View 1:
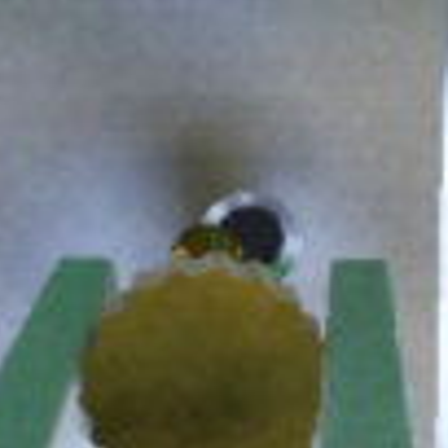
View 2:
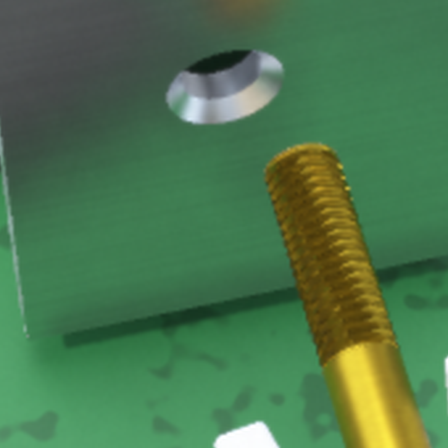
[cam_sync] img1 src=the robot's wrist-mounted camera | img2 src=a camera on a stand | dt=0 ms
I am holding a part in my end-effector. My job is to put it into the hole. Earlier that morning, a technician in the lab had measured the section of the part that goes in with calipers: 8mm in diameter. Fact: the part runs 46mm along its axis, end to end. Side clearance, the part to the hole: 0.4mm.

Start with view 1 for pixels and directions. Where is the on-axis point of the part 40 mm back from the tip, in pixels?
(206,367)
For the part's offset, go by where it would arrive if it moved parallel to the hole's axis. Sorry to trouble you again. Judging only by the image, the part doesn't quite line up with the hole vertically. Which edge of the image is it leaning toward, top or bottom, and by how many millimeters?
Top, 0.9 mm
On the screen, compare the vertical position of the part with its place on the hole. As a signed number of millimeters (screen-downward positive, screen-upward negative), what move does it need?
+0.9 mm
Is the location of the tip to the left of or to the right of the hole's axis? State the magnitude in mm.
Left, 5.3 mm
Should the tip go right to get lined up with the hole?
Yes
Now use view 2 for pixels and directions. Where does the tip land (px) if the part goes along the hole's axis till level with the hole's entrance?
(275,82)
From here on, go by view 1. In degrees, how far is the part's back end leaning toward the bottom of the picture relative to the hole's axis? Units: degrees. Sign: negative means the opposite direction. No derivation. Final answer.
0
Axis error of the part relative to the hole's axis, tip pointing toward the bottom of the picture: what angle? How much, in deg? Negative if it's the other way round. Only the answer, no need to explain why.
0
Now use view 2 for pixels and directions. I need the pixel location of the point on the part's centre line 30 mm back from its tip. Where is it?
(379,420)
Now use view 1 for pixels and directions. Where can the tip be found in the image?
(205,256)
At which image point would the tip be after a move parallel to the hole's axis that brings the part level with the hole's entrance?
(205,236)
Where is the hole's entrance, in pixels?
(250,242)
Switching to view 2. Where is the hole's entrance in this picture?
(225,87)
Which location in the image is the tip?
(300,164)
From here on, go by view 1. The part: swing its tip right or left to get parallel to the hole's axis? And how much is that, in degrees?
0°
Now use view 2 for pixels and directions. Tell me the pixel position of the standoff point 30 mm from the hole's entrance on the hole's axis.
(299,333)
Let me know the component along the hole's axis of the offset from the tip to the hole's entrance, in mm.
10.5 mm
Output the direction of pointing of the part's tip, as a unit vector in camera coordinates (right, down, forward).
[-0.23, -0.82, 0.53]
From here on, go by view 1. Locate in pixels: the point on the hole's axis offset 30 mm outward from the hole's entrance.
(260,308)
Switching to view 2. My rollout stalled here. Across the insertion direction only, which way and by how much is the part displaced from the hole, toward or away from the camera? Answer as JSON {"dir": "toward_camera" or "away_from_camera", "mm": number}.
{"dir": "away_from_camera", "mm": 1.8}
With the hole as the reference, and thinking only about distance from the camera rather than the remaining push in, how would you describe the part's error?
Further from the camera than the target
